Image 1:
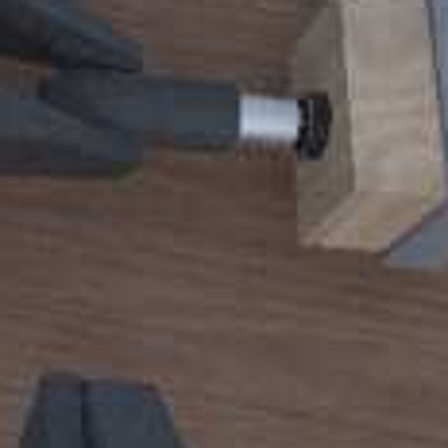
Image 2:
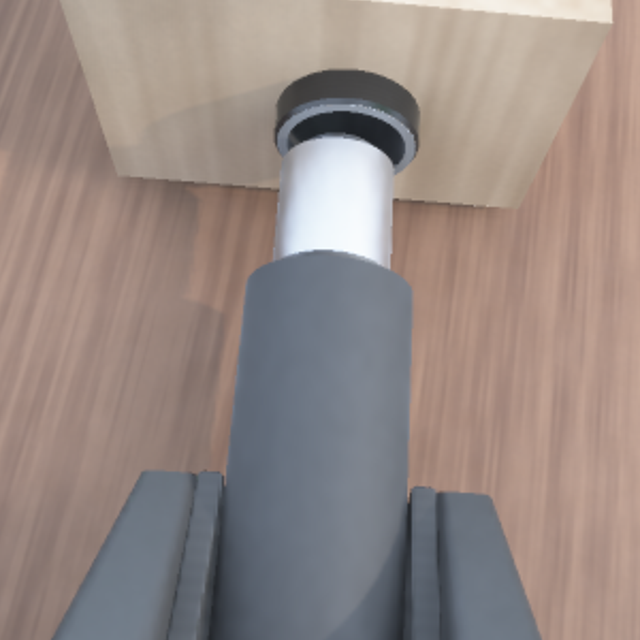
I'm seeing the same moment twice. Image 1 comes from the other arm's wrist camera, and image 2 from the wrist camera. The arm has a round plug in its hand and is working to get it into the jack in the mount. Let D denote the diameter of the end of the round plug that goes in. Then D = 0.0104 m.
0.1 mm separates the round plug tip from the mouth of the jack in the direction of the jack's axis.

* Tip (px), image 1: (297, 125)
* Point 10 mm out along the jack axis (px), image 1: (249, 120)
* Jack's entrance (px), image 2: (346, 147)
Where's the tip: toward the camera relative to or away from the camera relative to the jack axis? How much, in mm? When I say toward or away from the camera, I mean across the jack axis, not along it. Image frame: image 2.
Away, 1.3 mm
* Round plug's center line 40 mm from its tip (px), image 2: (308, 605)
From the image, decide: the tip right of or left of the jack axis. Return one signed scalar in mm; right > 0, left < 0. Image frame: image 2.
-0.6
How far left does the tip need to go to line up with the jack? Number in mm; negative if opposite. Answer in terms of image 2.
-0.6
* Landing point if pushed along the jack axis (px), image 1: (298, 125)
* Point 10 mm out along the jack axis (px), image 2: (339, 244)
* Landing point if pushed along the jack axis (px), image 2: (338, 154)
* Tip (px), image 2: (338, 156)
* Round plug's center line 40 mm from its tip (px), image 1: (93, 106)
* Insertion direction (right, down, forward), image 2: [0.05, -0.93, 0.36]
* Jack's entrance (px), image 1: (301, 124)
